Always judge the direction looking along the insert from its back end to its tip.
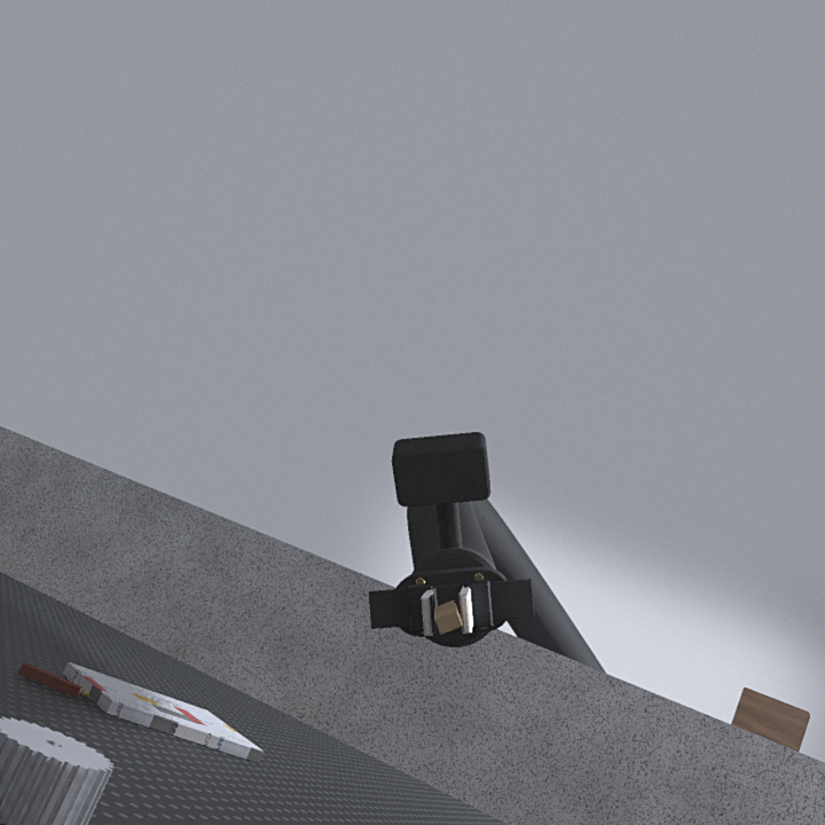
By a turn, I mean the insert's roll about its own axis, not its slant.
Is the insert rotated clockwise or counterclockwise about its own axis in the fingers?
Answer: Clockwise
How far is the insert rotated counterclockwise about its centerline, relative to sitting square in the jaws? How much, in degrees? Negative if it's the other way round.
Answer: -17
